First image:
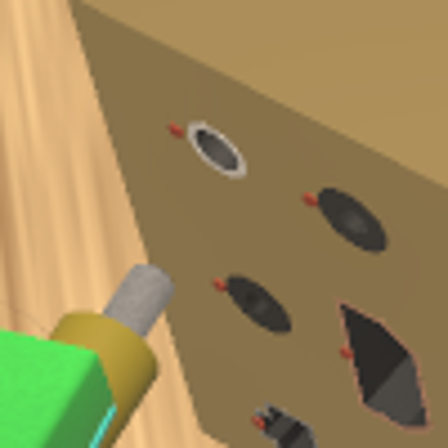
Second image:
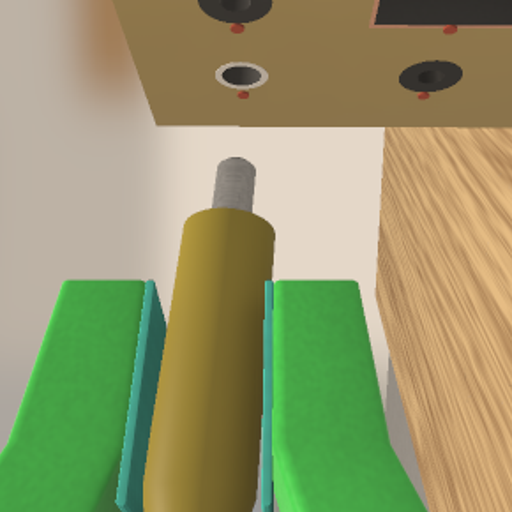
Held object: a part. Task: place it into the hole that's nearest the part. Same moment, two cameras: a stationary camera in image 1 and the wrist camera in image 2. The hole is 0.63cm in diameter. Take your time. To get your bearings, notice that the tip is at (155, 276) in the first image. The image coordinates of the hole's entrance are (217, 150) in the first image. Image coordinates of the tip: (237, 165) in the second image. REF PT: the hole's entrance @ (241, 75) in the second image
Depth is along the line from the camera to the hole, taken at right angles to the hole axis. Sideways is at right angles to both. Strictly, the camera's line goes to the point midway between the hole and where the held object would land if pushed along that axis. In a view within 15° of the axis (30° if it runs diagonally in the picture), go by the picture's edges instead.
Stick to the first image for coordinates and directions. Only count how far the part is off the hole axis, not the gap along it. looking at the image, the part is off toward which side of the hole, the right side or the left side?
the right side
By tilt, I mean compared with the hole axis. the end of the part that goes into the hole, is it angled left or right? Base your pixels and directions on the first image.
left
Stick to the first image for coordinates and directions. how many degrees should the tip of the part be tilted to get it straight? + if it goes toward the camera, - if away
+10°
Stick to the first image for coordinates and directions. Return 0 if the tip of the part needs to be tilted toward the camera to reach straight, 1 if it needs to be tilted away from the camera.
0
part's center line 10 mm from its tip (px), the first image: (112, 342)
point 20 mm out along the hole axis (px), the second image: (238, 194)
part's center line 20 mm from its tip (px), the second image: (222, 294)
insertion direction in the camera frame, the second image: [0.00, -0.92, 0.39]
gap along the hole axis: 17.7 mm
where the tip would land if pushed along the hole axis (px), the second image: (240, 57)
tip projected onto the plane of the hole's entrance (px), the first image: (255, 170)
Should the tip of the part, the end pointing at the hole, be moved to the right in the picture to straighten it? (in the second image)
No
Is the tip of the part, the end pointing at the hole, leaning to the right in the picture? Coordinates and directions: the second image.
Yes
